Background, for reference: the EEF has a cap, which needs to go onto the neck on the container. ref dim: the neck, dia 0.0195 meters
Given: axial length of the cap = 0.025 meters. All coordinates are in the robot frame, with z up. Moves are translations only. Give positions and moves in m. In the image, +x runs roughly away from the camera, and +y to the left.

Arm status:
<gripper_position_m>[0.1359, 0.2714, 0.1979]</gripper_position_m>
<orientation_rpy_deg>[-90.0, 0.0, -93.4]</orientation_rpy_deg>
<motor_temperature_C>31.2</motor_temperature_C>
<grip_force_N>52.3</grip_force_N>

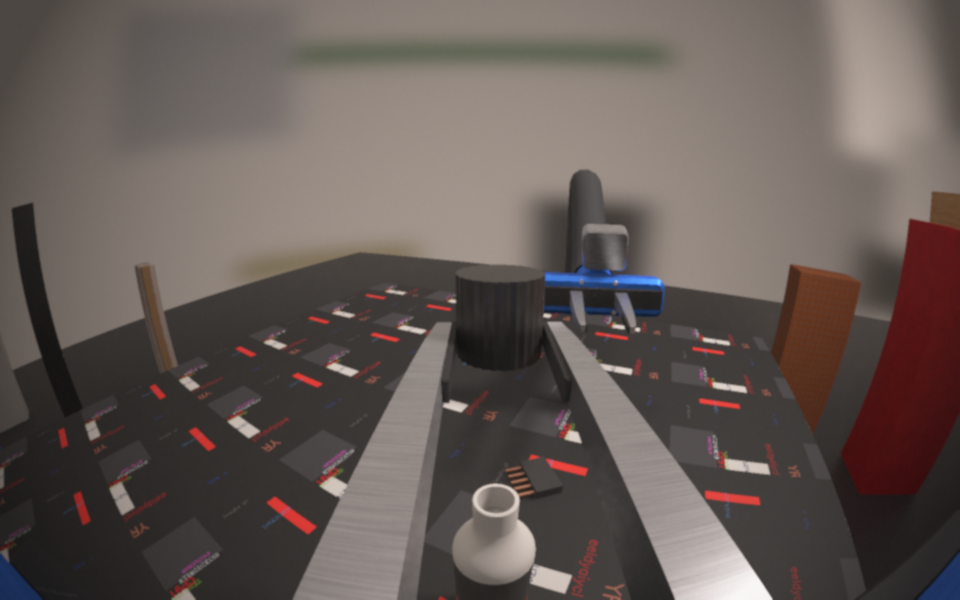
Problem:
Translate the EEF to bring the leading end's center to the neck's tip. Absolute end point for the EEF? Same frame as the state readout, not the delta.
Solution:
[0.1412, 0.2703, 0.1264]
